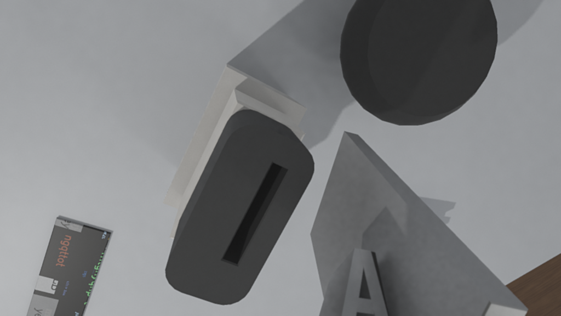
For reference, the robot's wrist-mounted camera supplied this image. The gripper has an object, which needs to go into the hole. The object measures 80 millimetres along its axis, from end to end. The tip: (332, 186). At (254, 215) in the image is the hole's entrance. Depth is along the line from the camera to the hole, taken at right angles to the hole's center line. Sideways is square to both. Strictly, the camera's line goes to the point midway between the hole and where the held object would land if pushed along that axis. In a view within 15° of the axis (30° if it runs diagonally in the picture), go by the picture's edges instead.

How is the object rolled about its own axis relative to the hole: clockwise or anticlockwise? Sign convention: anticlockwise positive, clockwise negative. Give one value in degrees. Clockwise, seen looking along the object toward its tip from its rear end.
13

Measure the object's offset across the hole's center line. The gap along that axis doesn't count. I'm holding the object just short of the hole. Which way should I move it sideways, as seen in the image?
Left.

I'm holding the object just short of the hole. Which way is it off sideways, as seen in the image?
Right.

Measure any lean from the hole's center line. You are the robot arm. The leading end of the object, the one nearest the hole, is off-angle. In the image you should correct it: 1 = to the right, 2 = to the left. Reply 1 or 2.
2
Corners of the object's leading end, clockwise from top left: (344, 130), (357, 134), (322, 236), (310, 233)
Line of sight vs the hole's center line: 26°
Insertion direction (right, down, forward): [-0.14, -0.28, 0.95]
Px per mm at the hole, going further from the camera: 2.6
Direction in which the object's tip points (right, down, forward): [-0.03, -0.30, 0.95]
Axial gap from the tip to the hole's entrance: 4 mm
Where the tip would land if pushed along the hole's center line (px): (329, 182)
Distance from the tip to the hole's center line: 29 mm
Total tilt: 7°
